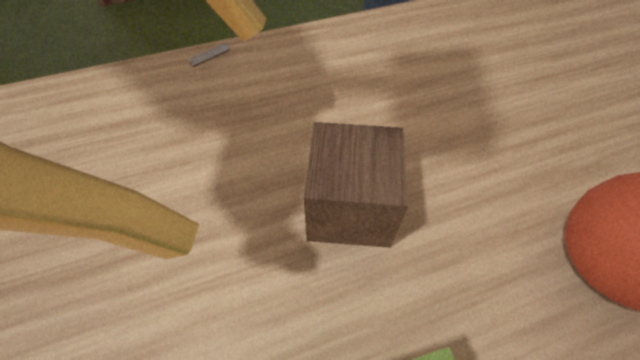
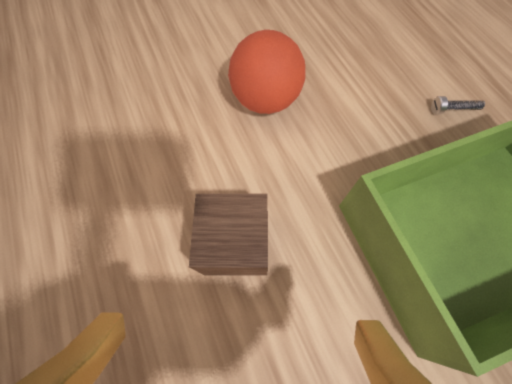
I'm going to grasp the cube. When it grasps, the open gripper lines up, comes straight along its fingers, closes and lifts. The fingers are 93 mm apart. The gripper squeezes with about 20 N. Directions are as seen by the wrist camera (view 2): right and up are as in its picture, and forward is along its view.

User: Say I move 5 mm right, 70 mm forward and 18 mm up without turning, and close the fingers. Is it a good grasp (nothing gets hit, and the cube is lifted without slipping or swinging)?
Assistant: Yes.

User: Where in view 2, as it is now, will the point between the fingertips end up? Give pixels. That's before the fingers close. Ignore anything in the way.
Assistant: [253, 249]
